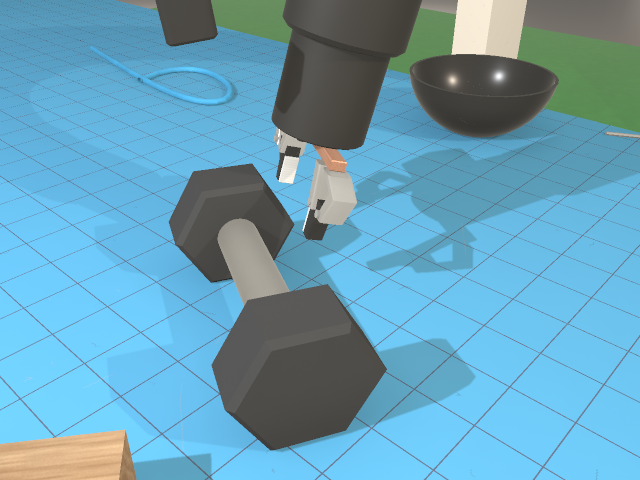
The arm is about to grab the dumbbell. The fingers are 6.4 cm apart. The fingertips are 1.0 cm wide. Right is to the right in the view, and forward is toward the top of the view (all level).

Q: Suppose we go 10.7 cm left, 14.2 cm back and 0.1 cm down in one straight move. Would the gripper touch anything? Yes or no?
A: Yes
